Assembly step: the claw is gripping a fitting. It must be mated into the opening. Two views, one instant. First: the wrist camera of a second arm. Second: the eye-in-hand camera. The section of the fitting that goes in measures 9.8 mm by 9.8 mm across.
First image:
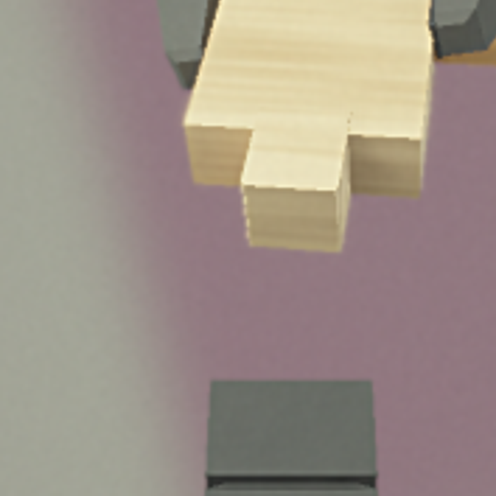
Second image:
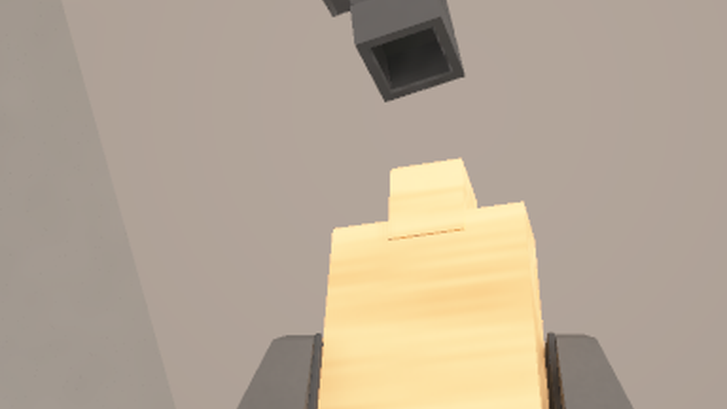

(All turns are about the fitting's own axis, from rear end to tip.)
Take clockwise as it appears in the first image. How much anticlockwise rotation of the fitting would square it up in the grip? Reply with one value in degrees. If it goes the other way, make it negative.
14

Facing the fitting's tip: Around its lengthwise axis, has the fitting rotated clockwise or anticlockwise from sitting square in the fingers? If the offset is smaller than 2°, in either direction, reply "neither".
clockwise

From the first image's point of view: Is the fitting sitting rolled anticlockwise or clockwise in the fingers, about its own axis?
clockwise
